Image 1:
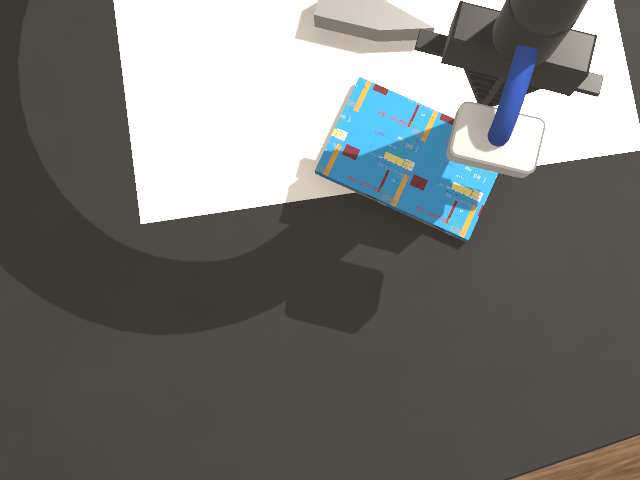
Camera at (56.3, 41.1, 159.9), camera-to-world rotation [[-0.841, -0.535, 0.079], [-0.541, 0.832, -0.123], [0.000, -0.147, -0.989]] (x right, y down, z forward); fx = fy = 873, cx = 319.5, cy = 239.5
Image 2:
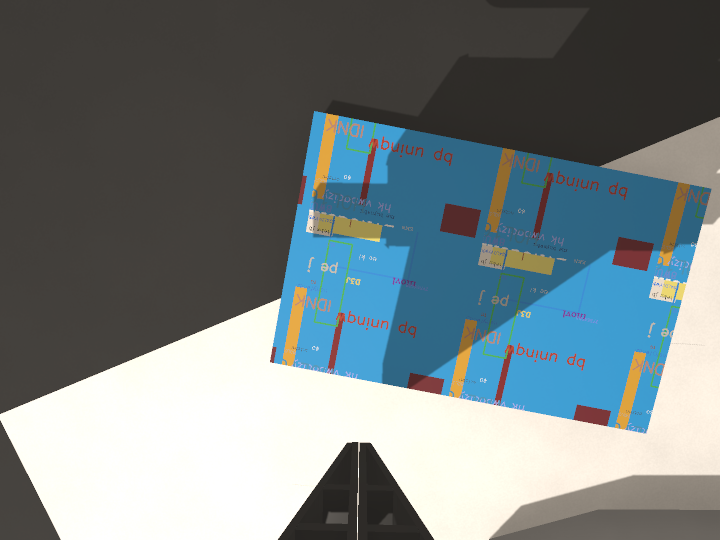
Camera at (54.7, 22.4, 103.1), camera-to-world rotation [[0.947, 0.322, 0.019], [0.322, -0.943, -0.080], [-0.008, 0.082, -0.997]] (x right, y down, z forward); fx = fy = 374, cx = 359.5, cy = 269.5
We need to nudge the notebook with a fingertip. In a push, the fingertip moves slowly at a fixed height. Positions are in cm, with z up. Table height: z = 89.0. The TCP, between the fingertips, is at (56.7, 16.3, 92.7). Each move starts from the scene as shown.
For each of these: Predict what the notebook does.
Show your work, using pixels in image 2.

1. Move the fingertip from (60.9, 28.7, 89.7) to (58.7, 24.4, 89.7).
Center of mass: (480, 275)
Path: (589, 124) to (486, 221)
Looking along the push, its line passes 1.3 cm right of the center of mass.
Pushing on the right turns it counterclockwise.
Answer: It slides, and turns counterclockwise by about 10° (seen from above).

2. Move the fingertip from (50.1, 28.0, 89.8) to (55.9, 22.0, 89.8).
Center of mass: (480, 275)
Path: (286, 40) to (389, 261)
Looking along the push, its line passes 2.8 cm right of the center of mass.
Pushing on the right turns it counterclockwise.
Answer: It slides, and turns counterclockwise by about 30° (seen from above).

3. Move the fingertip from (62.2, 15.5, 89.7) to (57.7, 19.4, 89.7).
Center of mass: (480, 275)
Path: (490, 477) to (413, 342)
Looking along the push, its line passes 3.3 cm left of the center of mass.
Pushing on the left turns it clockwise.
Answer: It slides, and turns clockwise by about 15° (seen from above).
